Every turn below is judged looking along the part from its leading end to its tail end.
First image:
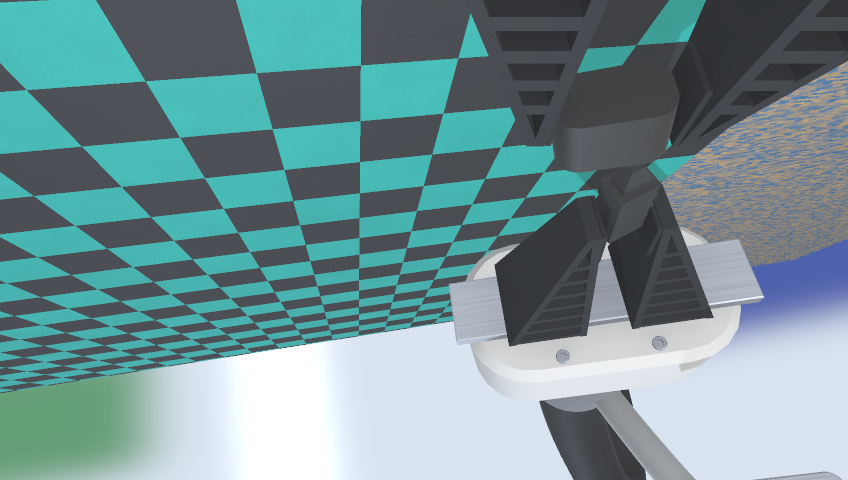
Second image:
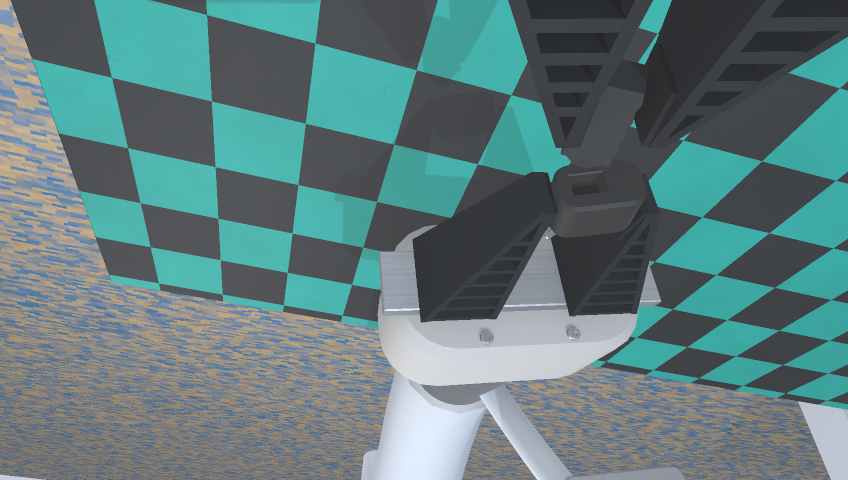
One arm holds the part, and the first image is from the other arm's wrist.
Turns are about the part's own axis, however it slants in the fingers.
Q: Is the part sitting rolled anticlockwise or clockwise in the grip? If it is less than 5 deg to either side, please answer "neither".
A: anticlockwise
